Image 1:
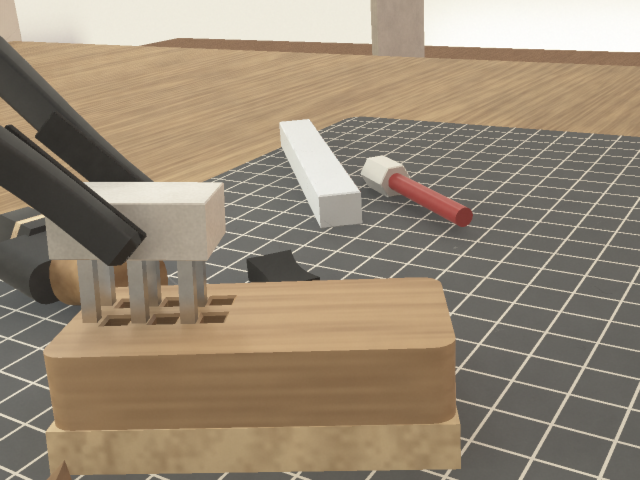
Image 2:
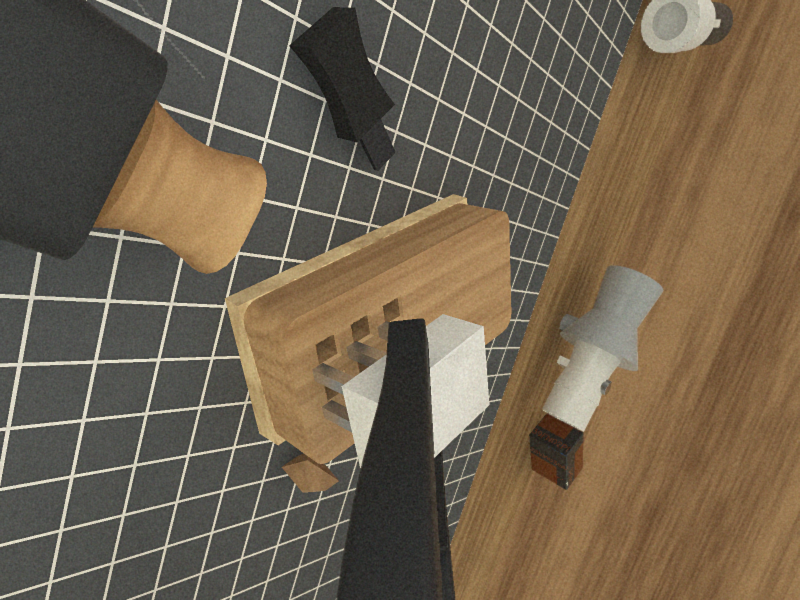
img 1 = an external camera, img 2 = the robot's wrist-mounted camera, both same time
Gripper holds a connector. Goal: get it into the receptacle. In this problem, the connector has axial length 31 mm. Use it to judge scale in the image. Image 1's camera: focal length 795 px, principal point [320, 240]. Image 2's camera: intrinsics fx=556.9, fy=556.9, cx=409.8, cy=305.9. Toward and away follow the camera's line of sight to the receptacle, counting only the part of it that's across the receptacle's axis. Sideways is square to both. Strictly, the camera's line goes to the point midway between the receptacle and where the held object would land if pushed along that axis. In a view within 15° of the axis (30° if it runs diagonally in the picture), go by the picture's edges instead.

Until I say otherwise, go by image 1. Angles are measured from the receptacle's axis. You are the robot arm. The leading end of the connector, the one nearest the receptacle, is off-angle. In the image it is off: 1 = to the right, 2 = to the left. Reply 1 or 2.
2
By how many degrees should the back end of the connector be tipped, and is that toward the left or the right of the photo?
3°, toward the left.
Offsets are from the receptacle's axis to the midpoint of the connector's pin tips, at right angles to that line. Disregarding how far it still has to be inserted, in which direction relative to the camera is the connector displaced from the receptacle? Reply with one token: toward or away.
toward
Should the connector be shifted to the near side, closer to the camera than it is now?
No
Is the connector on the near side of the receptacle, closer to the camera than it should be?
Yes
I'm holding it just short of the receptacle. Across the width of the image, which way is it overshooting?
To the left.
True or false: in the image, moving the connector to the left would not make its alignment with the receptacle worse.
False
